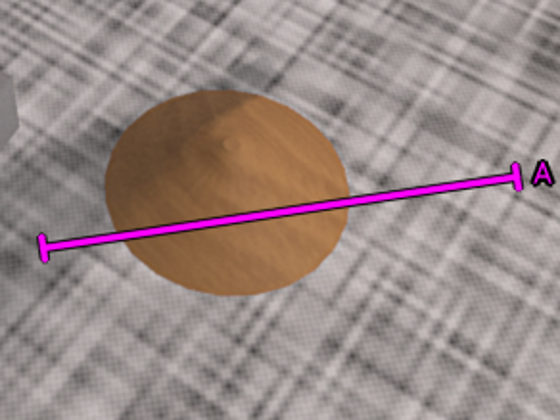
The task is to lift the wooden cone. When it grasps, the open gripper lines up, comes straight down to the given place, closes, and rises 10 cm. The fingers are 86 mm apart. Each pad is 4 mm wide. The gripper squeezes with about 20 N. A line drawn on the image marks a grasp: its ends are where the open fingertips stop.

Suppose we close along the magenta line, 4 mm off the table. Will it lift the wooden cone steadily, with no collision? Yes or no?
No
